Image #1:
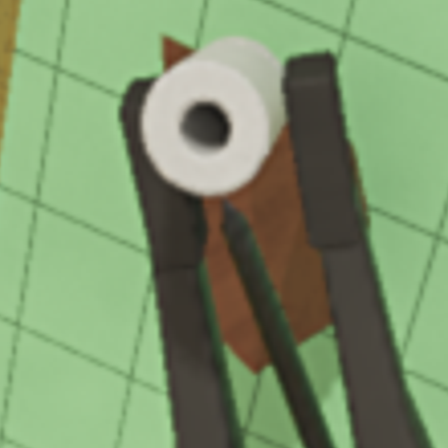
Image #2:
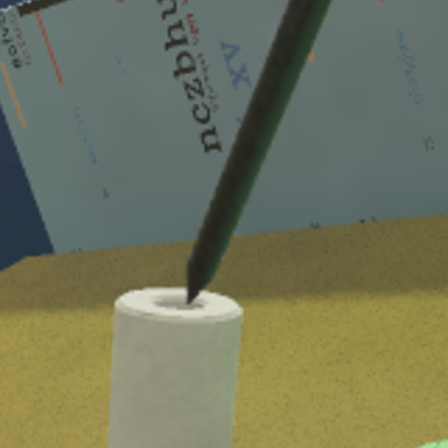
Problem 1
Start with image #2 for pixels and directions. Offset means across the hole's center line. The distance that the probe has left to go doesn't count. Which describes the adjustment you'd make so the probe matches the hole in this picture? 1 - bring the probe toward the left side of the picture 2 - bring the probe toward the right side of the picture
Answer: 1
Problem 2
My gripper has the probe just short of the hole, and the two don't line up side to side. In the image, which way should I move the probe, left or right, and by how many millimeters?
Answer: Left, 0.7 mm
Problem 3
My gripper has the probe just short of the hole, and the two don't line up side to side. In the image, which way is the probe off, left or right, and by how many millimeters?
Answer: Right, 0.7 mm
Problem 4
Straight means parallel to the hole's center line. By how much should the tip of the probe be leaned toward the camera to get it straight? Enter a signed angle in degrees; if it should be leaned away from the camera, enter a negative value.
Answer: 31°
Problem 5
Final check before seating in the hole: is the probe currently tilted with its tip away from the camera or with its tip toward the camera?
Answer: It is tilted with its tip 31° away from the camera.
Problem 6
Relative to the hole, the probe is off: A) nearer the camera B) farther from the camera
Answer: A
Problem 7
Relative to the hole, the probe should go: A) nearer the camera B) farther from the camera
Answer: B
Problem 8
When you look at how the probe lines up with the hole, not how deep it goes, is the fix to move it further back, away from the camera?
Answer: Yes
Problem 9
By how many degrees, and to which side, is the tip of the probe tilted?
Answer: 13° to the left
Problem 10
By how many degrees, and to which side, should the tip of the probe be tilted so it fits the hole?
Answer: 13° to the right
